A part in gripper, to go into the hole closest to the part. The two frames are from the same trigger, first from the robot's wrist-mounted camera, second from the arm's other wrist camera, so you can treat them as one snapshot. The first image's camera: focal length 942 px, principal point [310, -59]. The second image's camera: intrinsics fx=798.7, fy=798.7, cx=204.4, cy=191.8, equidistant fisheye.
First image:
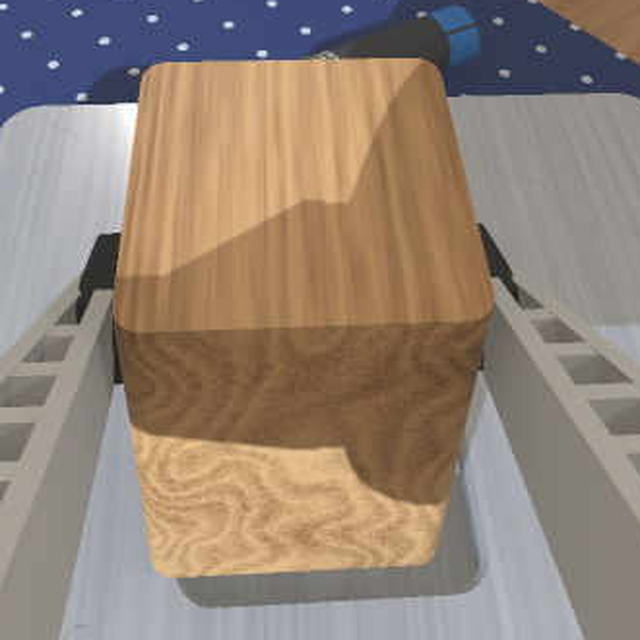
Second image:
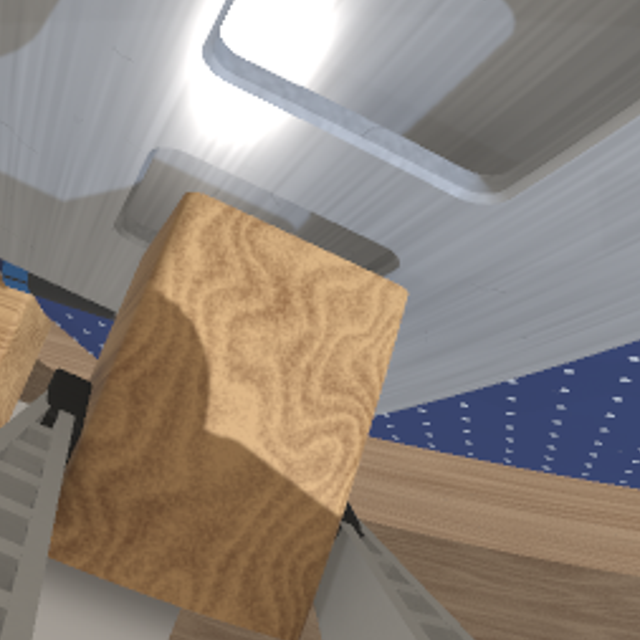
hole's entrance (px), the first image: [324, 438]
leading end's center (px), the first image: [290, 425]
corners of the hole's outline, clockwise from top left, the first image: [193, 320], [436, 311], [487, 584], [180, 601]
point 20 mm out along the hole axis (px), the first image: [329, 366]
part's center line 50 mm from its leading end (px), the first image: [297, 211]
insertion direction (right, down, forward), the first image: [-0.03, 0.82, 0.57]
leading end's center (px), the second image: [263, 276]
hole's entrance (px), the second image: [243, 245]
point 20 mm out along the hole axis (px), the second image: [204, 348]
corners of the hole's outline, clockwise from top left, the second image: [160, 144], [403, 258], [304, 318], [115, 233]
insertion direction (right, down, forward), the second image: [0.34, -0.83, 0.44]
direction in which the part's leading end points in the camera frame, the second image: [0.34, -0.83, 0.44]
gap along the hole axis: 3.7 mm
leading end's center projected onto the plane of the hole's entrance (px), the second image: [270, 257]
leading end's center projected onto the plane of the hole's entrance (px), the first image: [290, 438]

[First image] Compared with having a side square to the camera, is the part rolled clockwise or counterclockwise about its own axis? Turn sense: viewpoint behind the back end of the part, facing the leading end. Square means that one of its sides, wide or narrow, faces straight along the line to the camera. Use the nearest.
counterclockwise

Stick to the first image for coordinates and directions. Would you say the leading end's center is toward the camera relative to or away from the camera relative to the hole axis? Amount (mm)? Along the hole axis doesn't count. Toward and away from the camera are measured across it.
toward, 0.3 mm

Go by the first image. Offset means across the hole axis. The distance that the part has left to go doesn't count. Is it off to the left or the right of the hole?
left

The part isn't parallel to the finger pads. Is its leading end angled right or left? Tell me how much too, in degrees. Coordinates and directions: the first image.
0°

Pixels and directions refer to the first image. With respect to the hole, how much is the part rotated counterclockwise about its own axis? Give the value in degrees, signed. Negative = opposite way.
0

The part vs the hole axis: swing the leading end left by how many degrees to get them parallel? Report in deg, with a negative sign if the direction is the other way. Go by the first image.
0

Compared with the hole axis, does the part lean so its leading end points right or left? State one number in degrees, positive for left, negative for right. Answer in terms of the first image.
0
